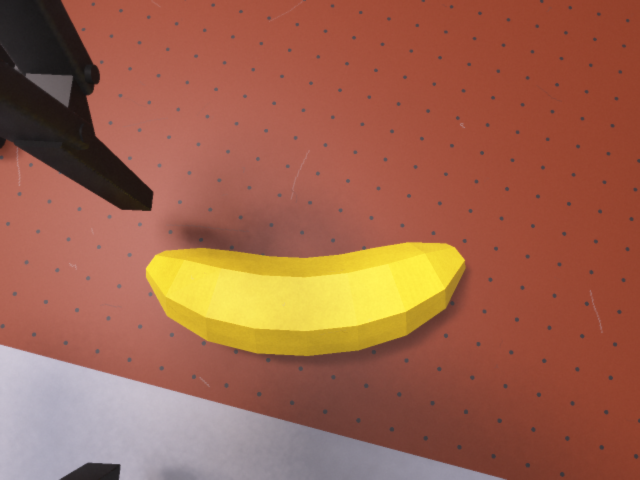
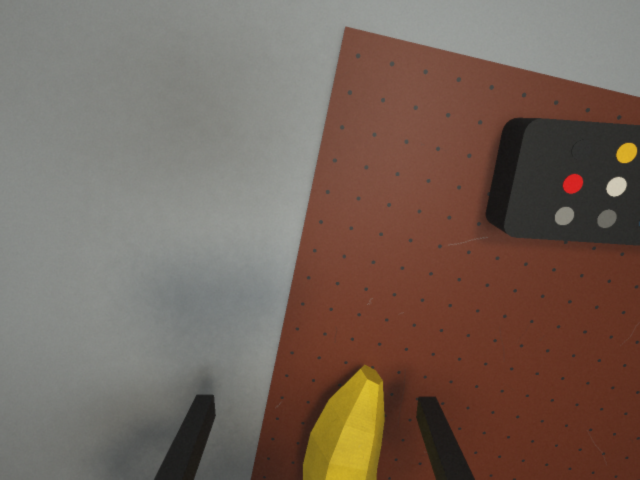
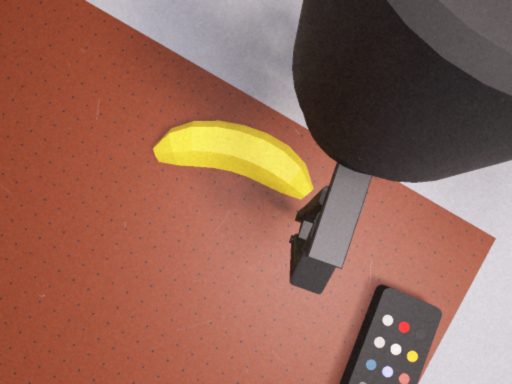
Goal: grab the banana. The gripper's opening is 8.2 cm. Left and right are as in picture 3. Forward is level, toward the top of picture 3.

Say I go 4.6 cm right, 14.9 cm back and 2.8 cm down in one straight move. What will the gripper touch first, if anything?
The remote
